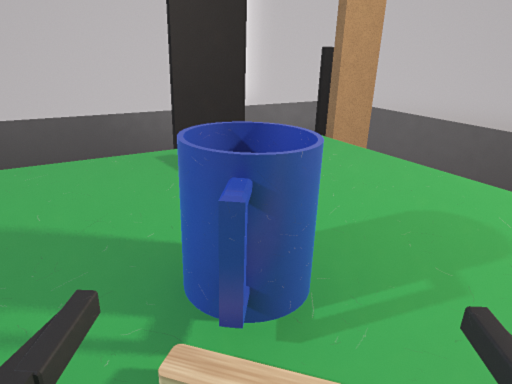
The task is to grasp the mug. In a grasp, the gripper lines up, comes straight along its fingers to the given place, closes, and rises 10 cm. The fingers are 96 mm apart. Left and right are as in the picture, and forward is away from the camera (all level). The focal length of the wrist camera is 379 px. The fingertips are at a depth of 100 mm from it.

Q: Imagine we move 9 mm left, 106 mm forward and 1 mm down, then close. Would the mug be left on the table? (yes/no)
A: no
